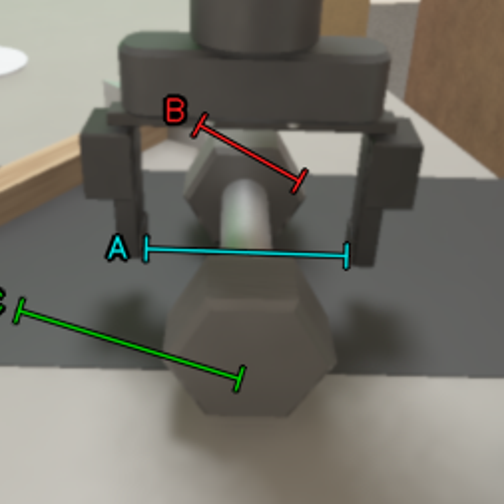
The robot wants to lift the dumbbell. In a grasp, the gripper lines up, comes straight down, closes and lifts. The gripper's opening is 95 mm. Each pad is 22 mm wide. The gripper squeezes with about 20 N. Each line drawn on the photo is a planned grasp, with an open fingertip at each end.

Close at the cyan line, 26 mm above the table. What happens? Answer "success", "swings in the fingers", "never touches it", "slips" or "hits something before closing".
success
